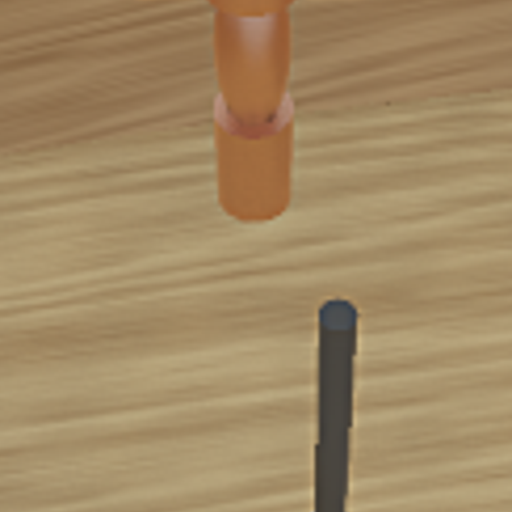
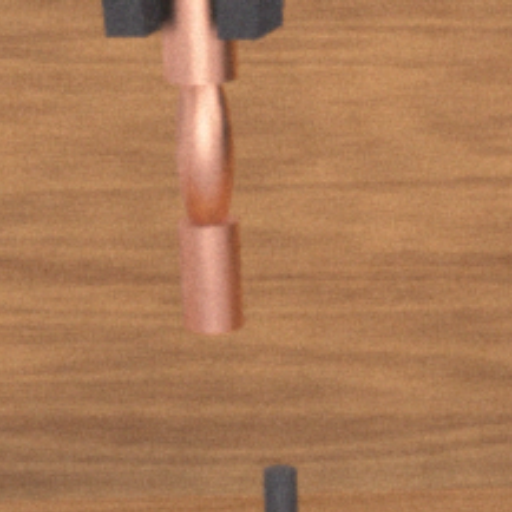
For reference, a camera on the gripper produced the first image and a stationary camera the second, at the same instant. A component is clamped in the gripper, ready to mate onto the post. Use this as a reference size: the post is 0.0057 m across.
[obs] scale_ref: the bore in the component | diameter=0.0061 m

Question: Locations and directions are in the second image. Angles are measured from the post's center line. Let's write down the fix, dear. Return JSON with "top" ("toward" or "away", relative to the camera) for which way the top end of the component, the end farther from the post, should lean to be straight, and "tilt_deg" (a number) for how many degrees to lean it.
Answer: {"top": "away", "tilt_deg": 4}

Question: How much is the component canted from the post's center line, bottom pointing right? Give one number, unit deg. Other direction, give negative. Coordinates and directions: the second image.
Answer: 1

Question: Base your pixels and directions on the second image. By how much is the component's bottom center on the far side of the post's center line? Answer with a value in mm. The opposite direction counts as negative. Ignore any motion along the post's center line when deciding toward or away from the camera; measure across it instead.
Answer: 6.4

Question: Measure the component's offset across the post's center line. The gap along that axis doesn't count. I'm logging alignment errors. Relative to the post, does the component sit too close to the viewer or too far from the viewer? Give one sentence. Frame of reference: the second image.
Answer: It sits too far from the viewer.
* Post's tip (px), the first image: (338, 314)
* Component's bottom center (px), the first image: (254, 193)
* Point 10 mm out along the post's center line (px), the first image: (339, 271)
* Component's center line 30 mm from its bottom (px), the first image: (252, 40)
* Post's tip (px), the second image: (280, 469)
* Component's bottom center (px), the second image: (213, 326)
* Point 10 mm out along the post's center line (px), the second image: (278, 410)
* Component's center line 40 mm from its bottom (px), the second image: (201, 77)
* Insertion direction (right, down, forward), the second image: [0.01, 0.94, 0.34]
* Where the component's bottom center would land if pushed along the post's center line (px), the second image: (219, 460)
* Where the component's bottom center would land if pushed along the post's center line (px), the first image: (258, 297)
